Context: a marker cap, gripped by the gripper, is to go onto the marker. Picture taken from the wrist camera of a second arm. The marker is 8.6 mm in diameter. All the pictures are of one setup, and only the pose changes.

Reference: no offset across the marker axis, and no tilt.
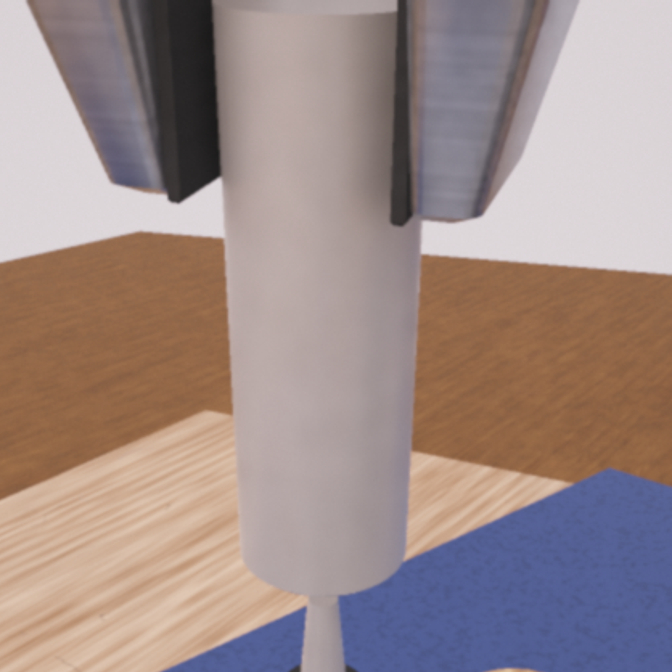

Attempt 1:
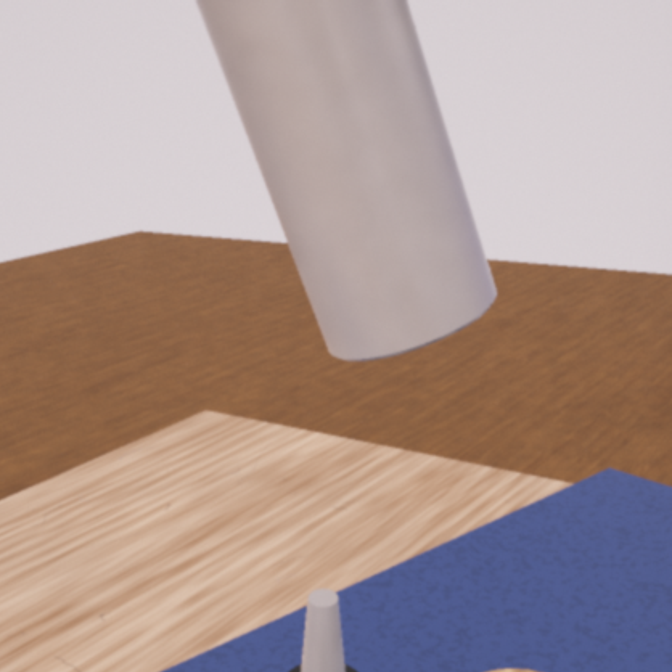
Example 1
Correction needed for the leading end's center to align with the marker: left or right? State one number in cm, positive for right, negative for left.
-0.7
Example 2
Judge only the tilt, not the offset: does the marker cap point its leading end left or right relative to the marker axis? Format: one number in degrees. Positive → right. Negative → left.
20.6

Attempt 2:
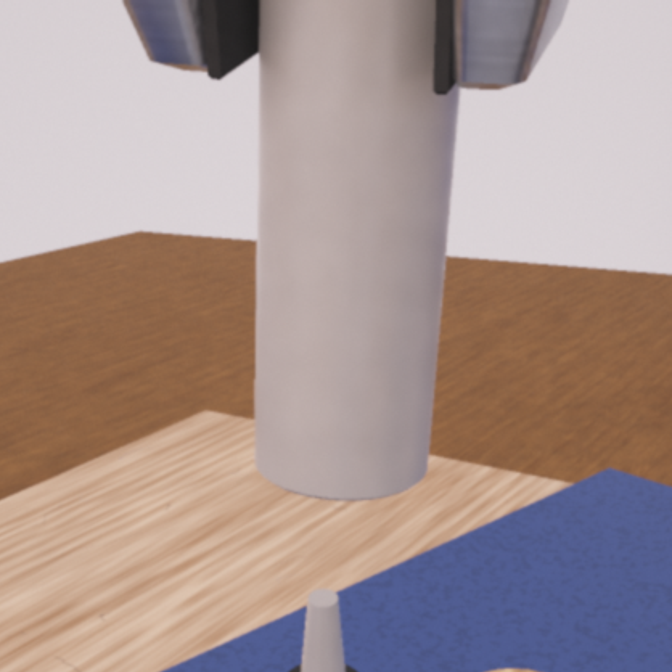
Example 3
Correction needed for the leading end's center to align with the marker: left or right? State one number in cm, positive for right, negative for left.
-0.1
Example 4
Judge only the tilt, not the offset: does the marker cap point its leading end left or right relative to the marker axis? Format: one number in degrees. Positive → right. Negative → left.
-2.1

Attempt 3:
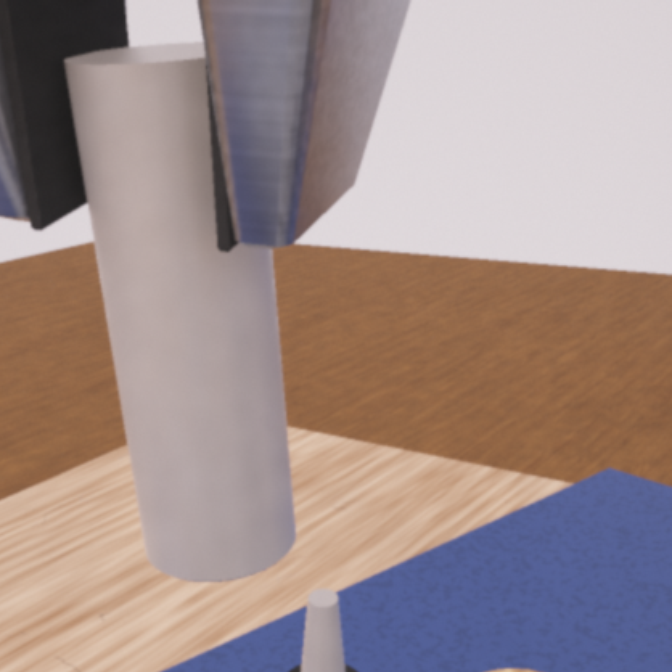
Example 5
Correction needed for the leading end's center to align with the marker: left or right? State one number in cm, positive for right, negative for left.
0.9
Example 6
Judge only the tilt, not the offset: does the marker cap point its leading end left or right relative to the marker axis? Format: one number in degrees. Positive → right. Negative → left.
3.3

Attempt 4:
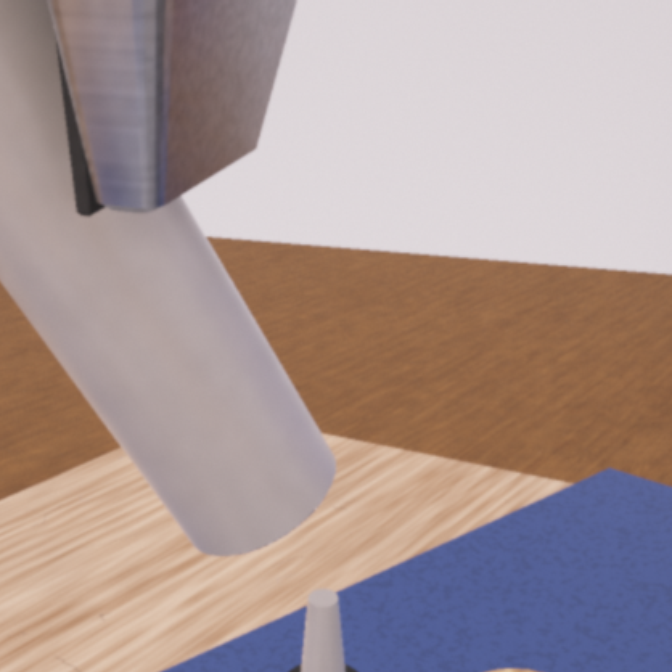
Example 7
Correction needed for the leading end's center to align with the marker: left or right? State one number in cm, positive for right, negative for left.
0.5
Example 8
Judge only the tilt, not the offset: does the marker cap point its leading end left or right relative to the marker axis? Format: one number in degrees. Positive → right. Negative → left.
26.2

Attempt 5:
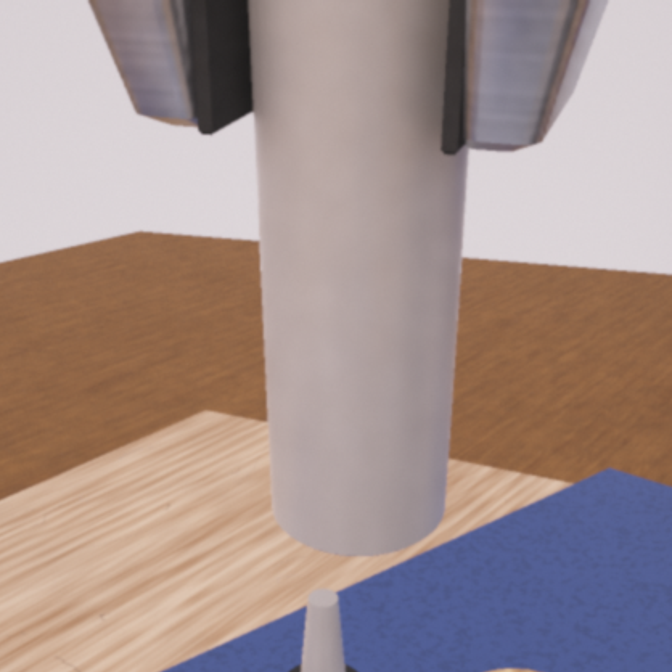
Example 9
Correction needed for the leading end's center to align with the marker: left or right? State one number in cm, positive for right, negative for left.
-0.3
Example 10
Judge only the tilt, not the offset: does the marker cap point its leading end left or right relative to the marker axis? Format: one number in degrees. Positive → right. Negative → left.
0.5

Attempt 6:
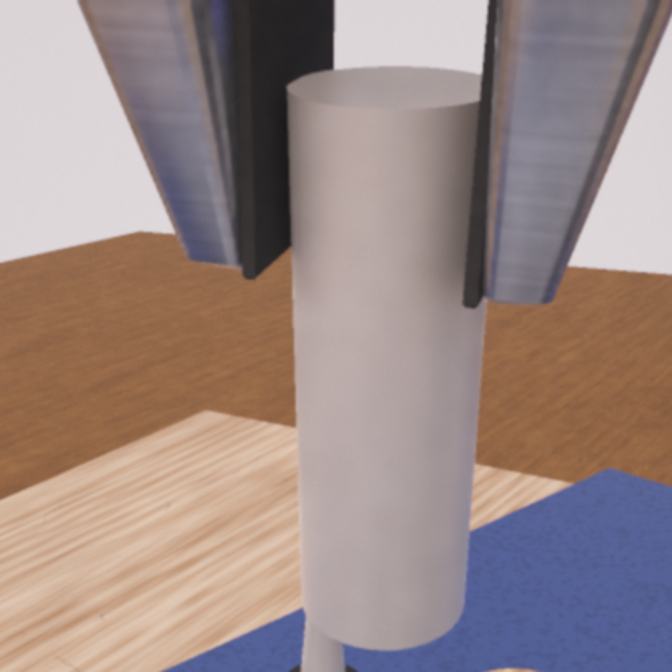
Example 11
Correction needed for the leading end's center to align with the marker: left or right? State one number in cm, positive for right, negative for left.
-0.5
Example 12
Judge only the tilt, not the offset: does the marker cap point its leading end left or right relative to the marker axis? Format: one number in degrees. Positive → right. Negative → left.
0.7

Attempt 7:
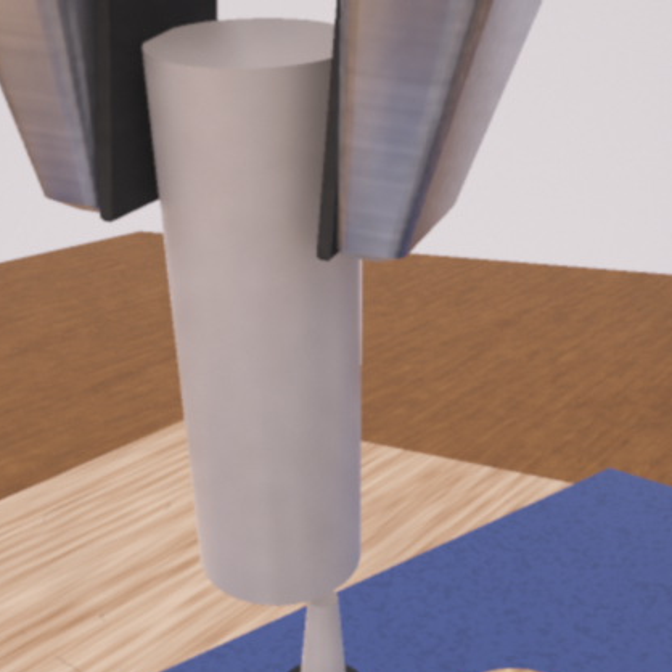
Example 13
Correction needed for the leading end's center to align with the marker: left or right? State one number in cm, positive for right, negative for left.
0.4
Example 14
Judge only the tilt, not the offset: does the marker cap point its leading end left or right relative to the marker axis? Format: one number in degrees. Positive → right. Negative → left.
1.3
